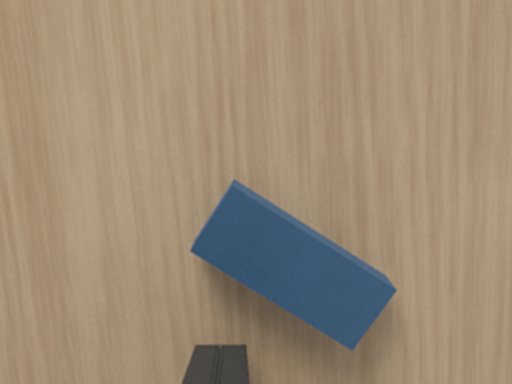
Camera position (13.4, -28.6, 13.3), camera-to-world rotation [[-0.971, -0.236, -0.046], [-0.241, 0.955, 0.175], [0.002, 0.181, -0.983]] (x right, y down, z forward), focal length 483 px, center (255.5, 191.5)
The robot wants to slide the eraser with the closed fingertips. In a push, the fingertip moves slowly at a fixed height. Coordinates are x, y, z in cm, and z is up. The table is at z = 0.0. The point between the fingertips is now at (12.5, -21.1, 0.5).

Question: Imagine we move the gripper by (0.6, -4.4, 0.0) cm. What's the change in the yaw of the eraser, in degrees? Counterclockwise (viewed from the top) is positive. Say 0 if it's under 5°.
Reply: -38

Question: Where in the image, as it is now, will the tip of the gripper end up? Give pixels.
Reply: (237, 217)

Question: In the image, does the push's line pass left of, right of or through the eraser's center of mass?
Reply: Left of it
